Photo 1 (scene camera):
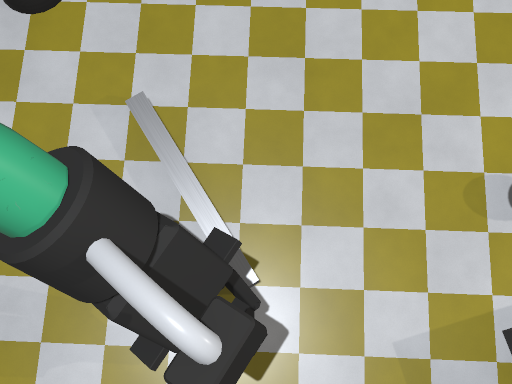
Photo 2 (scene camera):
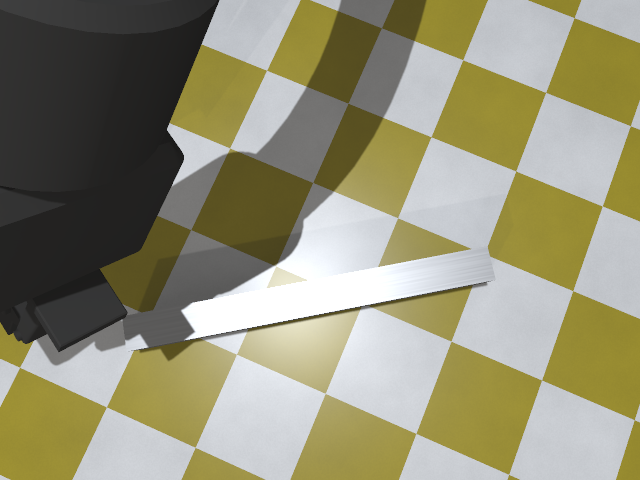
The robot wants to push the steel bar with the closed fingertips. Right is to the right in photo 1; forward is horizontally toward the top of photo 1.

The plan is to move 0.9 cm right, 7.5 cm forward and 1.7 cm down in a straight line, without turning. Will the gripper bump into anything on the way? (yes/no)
no
